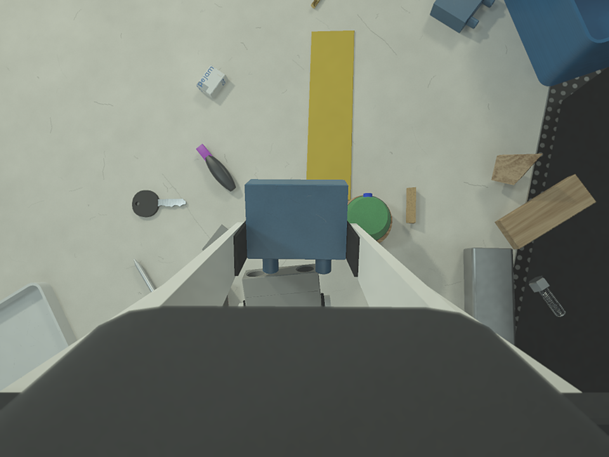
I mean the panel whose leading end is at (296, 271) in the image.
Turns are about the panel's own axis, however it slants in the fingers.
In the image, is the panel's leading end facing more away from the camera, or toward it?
away
